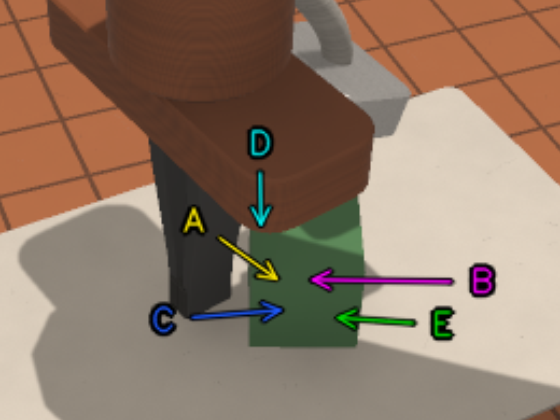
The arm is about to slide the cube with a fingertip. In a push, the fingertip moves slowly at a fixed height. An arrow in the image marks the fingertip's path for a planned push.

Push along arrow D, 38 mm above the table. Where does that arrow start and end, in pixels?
From (260, 172) to (261, 224)

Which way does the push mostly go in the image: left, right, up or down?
down

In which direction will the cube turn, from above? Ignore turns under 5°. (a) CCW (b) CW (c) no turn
a
